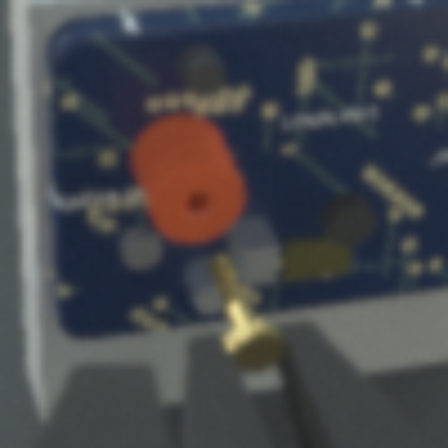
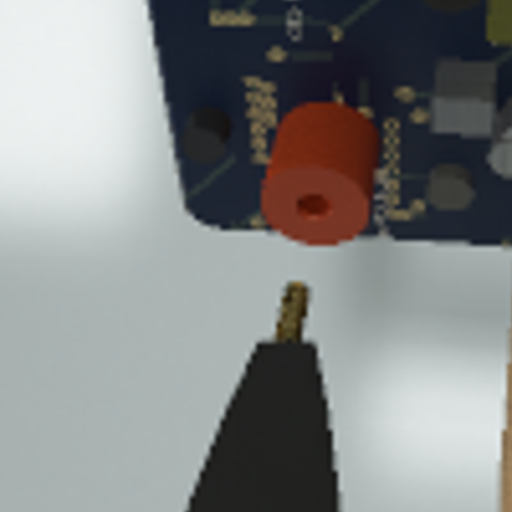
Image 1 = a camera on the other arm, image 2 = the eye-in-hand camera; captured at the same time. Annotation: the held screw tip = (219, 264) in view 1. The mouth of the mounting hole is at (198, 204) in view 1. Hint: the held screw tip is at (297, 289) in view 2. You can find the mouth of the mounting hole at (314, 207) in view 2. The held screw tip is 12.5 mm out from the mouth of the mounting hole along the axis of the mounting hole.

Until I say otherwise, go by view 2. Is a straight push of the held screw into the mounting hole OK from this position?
Yes. It's lined up and straight, so push it straight in.
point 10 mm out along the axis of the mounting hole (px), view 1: (218, 251)
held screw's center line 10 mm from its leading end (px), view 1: (240, 314)
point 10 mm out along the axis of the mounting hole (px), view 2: (301, 270)
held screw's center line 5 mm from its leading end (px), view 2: (290, 324)
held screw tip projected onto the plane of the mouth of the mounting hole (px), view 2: (314, 210)
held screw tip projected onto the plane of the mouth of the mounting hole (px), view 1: (195, 205)
